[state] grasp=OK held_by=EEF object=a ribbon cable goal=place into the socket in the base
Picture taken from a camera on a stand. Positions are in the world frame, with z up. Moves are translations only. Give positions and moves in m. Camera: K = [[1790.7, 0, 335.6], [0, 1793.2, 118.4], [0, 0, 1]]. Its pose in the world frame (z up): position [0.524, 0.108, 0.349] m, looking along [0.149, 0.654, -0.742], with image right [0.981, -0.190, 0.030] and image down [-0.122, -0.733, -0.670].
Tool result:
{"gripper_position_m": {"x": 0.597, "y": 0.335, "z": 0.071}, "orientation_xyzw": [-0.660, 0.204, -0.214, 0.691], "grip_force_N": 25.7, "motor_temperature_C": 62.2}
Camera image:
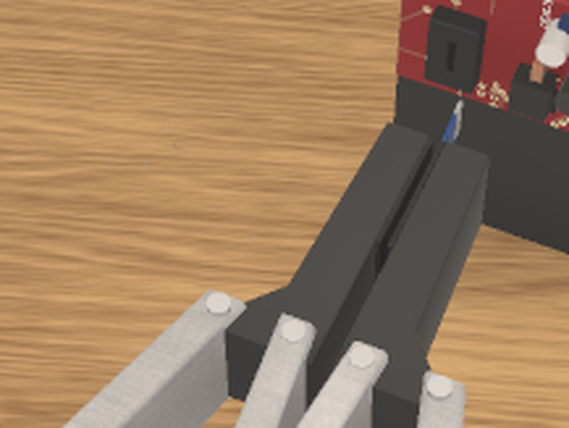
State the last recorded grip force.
25.7 N
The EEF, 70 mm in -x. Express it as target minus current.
{"x": -0.070, "y": 0.000, "z": 0.000}
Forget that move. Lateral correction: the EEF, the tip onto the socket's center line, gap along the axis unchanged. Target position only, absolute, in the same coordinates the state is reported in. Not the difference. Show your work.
Now at {"x": 0.597, "y": 0.335, "z": 0.071}
Move by {"x": -0.006, "y": 0.004, "z": 0.002}
x: 0.597 - 0.006 = 0.591
y: 0.335 + 0.004 = 0.339
z: 0.071 + 0.002 = 0.073
Answer: {"x": 0.591, "y": 0.339, "z": 0.073}
